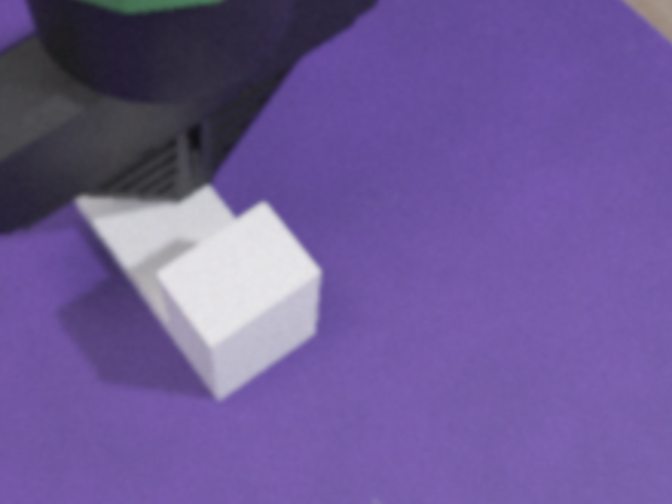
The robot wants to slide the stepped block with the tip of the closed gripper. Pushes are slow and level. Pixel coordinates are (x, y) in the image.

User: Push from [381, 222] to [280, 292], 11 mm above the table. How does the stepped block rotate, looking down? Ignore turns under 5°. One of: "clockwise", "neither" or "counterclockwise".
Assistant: clockwise
